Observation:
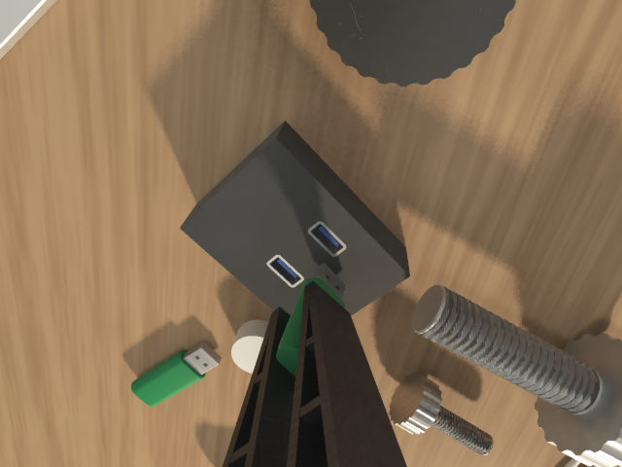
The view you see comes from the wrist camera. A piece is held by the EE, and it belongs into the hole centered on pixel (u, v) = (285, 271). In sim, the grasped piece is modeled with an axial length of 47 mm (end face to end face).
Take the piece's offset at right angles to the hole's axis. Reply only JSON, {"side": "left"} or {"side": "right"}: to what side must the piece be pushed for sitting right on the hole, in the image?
{"side": "left"}
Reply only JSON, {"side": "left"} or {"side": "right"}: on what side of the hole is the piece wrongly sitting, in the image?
{"side": "right"}
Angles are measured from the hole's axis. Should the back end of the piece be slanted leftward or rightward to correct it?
It should be slanted rightward.
